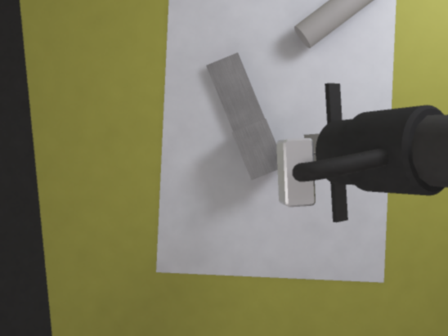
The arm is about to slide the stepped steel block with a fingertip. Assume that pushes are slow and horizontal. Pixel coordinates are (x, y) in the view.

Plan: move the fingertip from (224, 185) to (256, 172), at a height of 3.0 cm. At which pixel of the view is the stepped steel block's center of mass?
(253, 135)

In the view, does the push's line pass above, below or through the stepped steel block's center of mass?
Below it

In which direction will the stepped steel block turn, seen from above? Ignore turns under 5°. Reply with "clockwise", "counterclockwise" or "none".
counterclockwise
